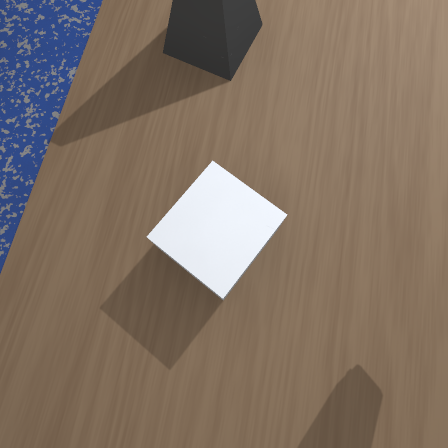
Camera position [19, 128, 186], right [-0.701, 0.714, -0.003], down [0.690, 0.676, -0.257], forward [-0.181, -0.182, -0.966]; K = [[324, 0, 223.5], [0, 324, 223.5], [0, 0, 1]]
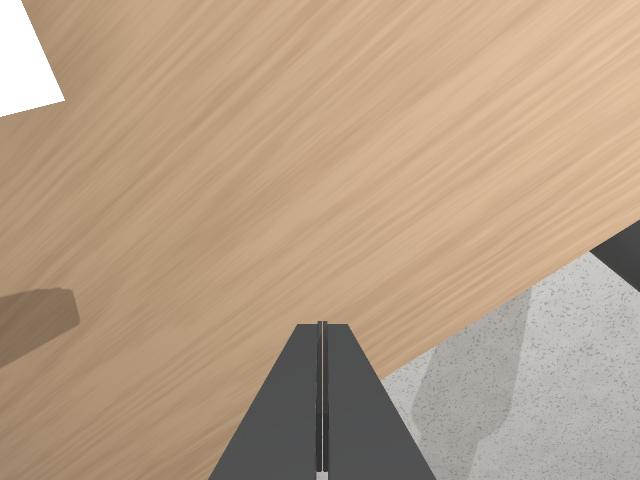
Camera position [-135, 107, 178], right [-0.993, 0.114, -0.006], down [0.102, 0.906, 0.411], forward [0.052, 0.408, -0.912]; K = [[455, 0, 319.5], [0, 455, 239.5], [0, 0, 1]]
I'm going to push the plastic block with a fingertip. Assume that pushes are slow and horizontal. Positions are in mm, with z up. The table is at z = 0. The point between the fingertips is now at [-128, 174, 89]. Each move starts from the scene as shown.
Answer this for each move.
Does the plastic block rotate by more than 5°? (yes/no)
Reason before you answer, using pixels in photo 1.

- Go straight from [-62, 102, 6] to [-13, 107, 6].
Center of mass: [218, 232]
Path: [289, 177] to [238, 241]
Looking along the push, its line passes 11 mm left of the center of mass.
Pushing on the left turns it clockwise.
Answer: yes

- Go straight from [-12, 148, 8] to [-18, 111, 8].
Center of mass: [218, 232]
Path: [291, 294] to [250, 238]
Looking along the push, its line passes 13 mm right of the center of mass.
Pushing on the right turns it counterclockwise.
Answer: yes

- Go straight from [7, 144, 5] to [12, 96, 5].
Center of mass: [218, 232]
Path: [262, 314] to [193, 259]
Looking along the push, its line passes 19 mm left of the center of mass.
Pushing on the left turns it clockwise.
Answer: yes

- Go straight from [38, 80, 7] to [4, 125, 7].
Center of mass: [218, 232]
Path: [138, 272] to [240, 285]
Looking along the push, its line passes 26 mm right of the center of mass.
Pushing on the right turns it counterclockwise.
Answer: yes

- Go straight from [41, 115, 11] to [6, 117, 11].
Center of mass: [218, 232]
Path: [177, 323] to [226, 276]
Looking along the push, its line passes 20 mm right of the center of mass.
Pushing on the right turns it counterclockwise.
Answer: yes

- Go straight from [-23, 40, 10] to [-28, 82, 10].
Center of mass: [218, 232]
Path: [169, 151] to [224, 192]
Looking along the push, its line passes 22 mm left of the center of mass.
Pushing on the left turns it clockwise.
Answer: yes

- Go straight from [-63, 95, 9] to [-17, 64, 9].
Center of mass: [218, 232]
Path: [282, 166] to [189, 185]
Looking along the push, its line passes 33 mm right of the center of mass.
Pushing on the right turns it counterclockwise.
Answer: yes

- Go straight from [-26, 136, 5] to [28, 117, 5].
Center of mass: [218, 232]
Path: [292, 260] to [197, 306]
Looking along the push, its line passes 30 mm left of the center of mass.
Pushing on the left turns it clockwise.
Answer: yes
